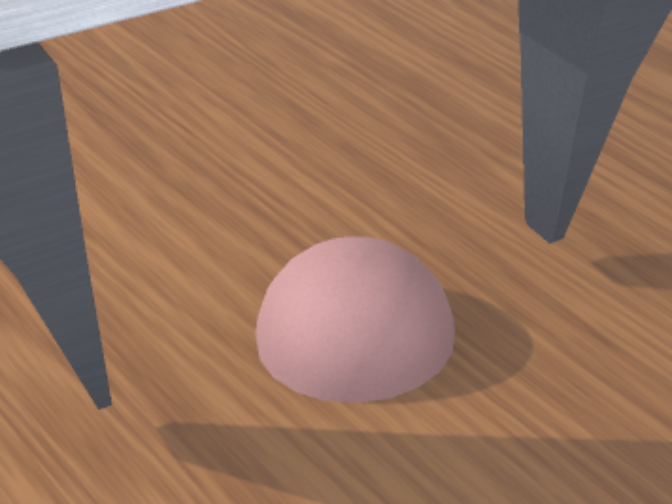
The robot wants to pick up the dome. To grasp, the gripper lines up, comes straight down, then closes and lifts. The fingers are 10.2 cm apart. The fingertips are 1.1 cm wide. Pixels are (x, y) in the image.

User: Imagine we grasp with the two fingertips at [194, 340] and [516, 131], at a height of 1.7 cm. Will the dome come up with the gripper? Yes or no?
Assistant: No
